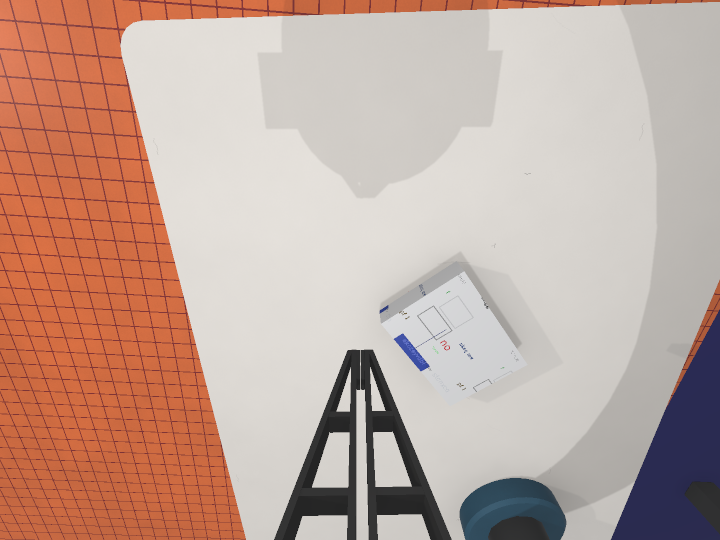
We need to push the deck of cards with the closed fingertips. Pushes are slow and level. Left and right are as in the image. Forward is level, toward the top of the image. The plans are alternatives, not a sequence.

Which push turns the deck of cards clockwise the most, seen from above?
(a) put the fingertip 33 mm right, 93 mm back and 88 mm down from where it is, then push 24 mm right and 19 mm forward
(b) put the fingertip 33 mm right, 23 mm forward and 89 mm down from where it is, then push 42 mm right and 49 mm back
(b)
